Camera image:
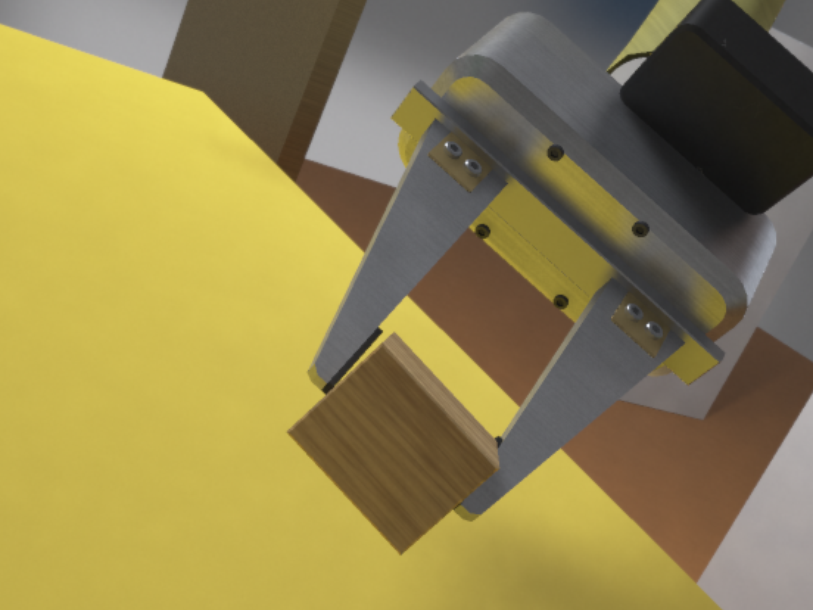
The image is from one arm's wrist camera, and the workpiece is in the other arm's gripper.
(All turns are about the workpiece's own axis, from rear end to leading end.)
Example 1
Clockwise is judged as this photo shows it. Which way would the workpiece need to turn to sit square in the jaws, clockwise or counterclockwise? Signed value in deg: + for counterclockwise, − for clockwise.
5
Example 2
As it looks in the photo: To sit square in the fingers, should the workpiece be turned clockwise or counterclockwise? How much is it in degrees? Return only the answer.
5° counterclockwise
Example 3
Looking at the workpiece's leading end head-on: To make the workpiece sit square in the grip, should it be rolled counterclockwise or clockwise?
counterclockwise
